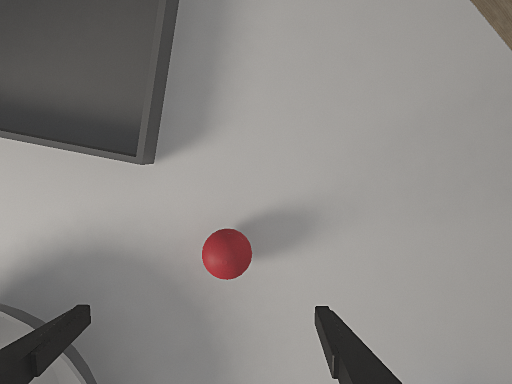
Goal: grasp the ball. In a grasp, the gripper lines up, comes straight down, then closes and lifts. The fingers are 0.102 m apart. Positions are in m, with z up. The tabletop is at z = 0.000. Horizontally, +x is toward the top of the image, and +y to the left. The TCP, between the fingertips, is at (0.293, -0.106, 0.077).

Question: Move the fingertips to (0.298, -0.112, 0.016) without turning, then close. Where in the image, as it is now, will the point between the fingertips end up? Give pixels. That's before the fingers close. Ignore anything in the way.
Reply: (227, 259)

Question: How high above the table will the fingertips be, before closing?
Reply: 0.016 m

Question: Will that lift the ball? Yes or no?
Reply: Yes
